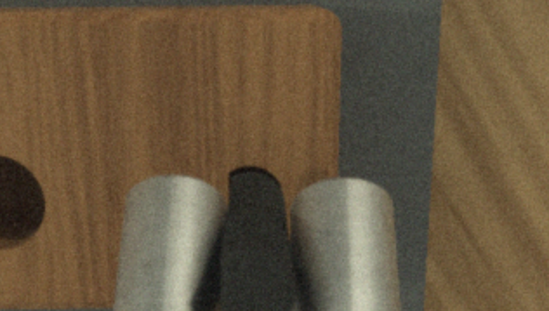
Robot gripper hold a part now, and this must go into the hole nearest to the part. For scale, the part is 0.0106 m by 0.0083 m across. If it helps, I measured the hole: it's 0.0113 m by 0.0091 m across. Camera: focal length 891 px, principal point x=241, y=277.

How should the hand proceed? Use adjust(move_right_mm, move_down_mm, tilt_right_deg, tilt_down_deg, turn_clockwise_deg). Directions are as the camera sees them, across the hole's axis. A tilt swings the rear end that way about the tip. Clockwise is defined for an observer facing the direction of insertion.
adjust(-0.1, 0.9, 1, 0, -1)
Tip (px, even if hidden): x=250, y=204
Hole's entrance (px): x=249, y=200
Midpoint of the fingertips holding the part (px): x=258, y=201
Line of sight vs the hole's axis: 14°
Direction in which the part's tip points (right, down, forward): [0.02, -0.32, 0.95]
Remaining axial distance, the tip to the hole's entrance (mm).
Hard to tell when looking along the axis: roughly 0 to 13 mm. A look from the side would help.
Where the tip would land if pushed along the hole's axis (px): x=250, y=195
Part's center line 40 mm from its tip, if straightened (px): x=257, y=290
